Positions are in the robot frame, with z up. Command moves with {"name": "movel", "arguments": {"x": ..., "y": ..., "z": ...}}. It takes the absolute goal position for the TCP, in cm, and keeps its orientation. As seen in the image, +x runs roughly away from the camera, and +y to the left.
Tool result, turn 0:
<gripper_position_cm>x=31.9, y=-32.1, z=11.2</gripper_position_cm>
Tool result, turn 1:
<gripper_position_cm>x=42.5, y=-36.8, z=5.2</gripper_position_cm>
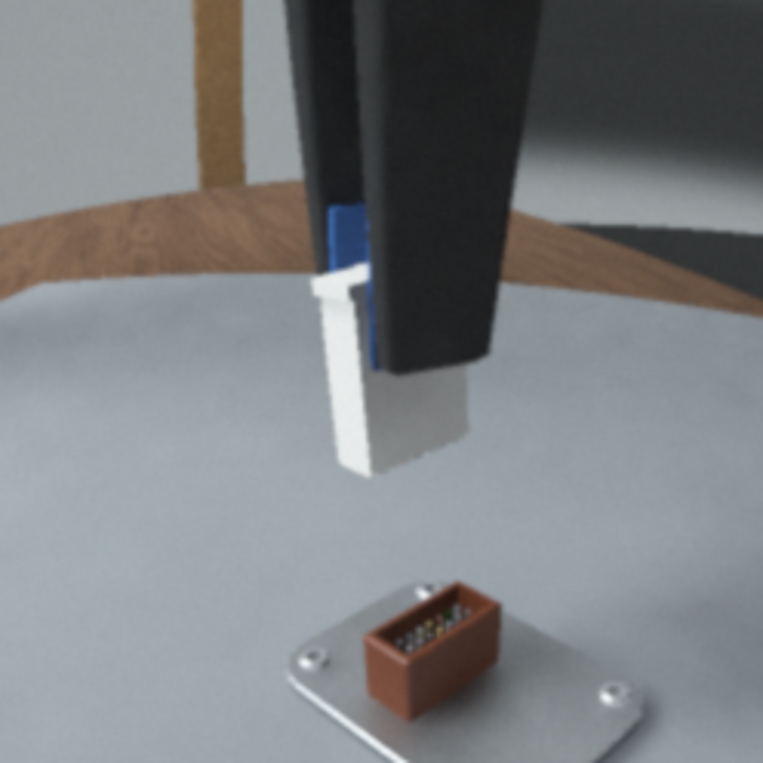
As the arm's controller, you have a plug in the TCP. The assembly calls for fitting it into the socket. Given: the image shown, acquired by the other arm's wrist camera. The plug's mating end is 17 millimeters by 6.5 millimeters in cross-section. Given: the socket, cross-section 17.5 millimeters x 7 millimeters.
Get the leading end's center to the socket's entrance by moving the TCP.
{"name": "movel", "arguments": {"x": 42.1, "y": -37.2, "z": 2.8}}
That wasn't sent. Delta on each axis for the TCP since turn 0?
x=10.6, y=-4.7, z=-6.0
